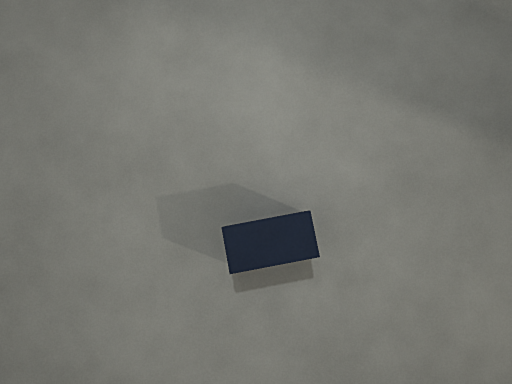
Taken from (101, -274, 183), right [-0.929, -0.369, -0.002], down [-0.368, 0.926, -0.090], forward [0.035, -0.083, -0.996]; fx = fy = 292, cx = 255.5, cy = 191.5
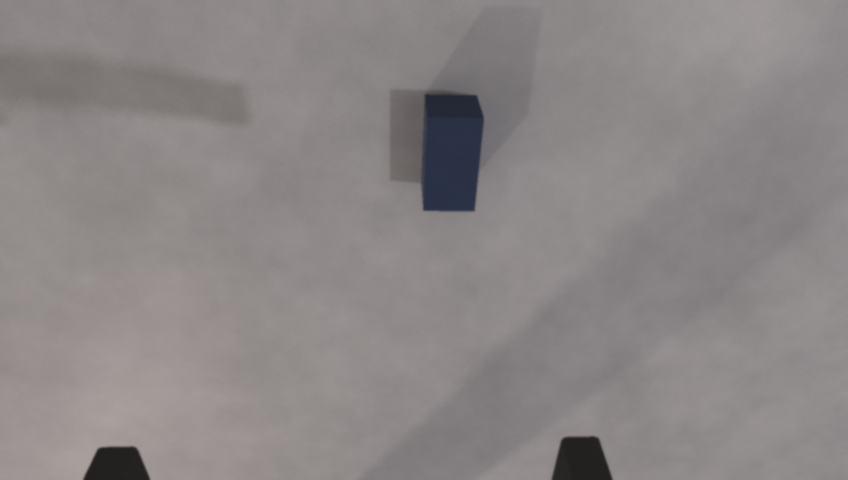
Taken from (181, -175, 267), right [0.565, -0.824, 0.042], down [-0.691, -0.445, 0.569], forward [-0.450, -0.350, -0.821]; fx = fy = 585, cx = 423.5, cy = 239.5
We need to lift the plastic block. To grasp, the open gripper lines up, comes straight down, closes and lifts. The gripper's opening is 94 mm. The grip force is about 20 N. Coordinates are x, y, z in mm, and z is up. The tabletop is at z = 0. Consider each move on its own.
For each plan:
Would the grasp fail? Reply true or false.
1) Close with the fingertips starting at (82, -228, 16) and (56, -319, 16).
true
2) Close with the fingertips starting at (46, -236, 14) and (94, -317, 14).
false
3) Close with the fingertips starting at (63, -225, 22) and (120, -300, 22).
false
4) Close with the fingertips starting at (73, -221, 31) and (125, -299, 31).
true
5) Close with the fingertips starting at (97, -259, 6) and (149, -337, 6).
true
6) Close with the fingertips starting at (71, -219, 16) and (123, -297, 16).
false
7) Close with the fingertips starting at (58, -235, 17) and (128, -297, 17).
false
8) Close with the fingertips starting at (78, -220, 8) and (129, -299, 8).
false
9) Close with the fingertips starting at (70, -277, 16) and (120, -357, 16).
true
